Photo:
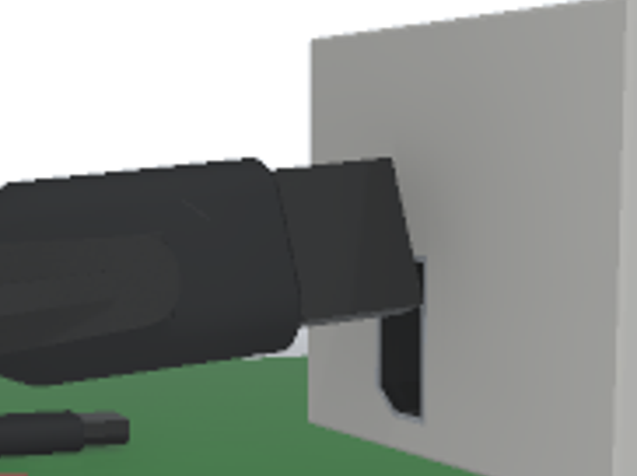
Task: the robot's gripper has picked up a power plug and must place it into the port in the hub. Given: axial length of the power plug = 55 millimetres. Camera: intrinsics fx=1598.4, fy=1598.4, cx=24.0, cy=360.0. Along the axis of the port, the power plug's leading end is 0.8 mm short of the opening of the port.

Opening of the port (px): (400, 336)
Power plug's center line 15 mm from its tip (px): (283, 252)
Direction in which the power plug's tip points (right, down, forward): [0.94, -0.13, 0.31]
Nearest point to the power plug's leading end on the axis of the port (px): (395, 336)
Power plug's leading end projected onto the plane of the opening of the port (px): (395, 239)
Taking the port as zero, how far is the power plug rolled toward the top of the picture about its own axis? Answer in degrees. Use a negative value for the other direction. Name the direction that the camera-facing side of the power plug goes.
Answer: 17
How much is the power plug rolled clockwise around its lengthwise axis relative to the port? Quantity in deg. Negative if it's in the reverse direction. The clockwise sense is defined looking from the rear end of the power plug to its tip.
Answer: -17
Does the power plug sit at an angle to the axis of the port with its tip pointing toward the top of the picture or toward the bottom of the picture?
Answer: Up
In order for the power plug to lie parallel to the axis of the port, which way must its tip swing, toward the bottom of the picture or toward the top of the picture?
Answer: Down
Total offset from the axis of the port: 12.2 mm
